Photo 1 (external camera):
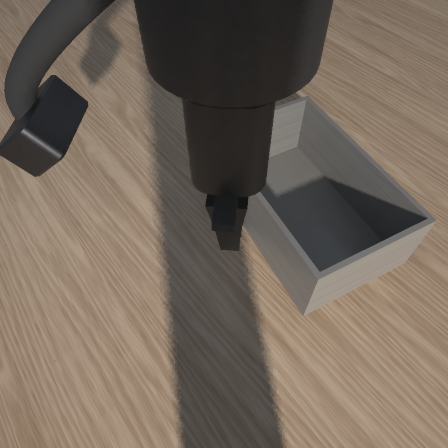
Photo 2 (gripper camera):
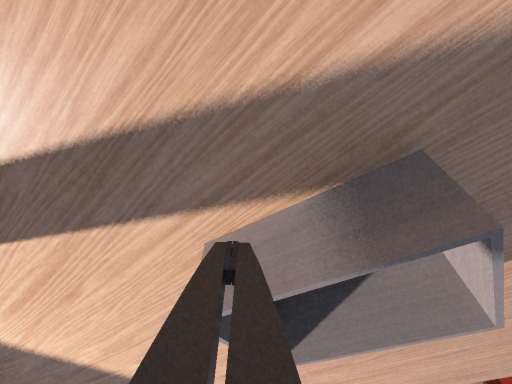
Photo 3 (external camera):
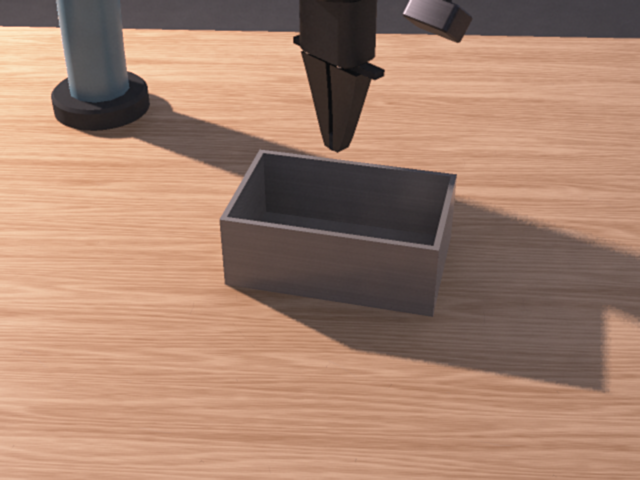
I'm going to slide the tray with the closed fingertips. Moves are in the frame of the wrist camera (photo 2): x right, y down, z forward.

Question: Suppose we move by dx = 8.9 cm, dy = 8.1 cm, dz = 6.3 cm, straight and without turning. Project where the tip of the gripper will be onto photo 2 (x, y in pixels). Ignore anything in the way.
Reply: [365, 342]

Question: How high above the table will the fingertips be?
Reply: 4.8 cm

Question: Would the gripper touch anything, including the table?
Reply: Yes.

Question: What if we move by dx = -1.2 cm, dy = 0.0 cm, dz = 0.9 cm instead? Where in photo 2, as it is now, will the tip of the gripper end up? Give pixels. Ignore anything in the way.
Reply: [210, 244]

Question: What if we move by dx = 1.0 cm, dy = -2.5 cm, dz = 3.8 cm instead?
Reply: [254, 193]

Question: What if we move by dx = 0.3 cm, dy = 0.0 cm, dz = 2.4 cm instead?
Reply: [242, 238]

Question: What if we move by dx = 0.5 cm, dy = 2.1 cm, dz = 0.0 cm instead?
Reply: [244, 294]

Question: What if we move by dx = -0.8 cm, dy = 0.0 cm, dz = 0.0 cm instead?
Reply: [216, 249]

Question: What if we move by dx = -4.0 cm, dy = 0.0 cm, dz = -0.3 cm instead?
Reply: [142, 250]

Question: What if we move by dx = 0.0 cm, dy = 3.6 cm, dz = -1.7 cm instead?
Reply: [229, 350]
